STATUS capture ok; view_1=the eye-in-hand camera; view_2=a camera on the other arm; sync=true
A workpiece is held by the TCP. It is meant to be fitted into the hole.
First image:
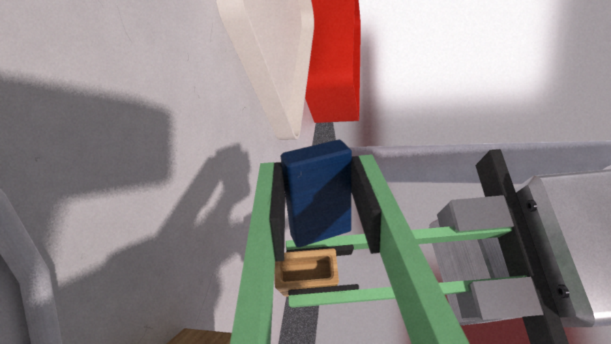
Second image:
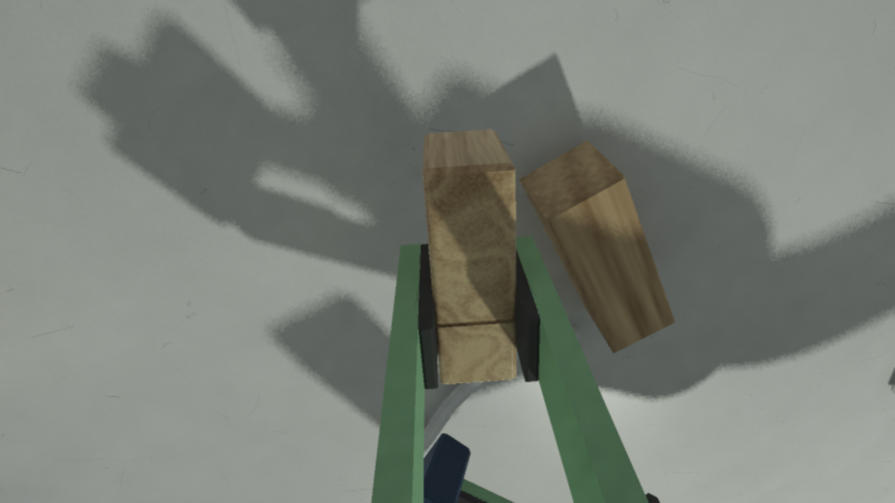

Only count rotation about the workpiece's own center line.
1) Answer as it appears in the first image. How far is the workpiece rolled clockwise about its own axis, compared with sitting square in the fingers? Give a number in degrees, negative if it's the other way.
-17

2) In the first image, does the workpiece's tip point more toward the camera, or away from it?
away

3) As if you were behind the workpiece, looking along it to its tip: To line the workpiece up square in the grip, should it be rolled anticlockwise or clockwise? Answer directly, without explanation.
clockwise

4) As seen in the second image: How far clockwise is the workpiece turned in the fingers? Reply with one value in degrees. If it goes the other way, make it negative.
17
